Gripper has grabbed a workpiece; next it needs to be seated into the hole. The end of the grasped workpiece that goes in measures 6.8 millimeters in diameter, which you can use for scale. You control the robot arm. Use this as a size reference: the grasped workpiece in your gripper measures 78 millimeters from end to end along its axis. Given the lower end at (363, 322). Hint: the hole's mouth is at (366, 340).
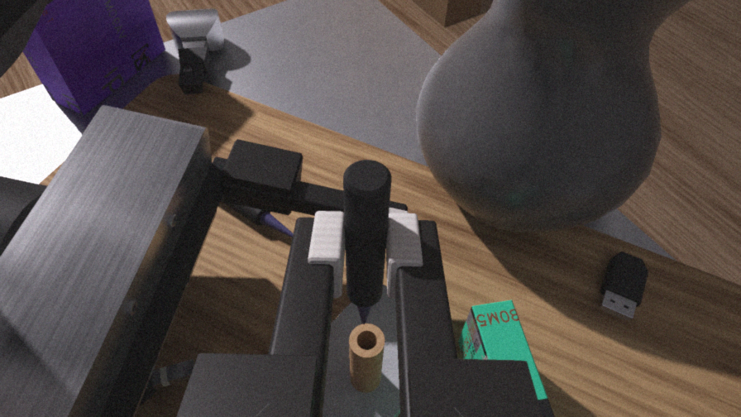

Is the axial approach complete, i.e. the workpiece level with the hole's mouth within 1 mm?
no
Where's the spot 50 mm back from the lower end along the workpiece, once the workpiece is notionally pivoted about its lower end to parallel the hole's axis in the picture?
(365, 242)
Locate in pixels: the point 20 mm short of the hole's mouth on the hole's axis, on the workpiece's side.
(367, 316)
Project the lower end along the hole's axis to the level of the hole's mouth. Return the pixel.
(363, 336)
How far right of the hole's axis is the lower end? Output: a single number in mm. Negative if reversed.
-1
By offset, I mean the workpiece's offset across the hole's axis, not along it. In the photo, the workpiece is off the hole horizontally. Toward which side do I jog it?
The right side
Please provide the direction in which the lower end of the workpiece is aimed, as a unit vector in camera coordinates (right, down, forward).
[-0.02, 0.59, 0.81]
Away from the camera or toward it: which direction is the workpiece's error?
Away from the camera.
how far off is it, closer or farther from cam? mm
farther, 1 mm
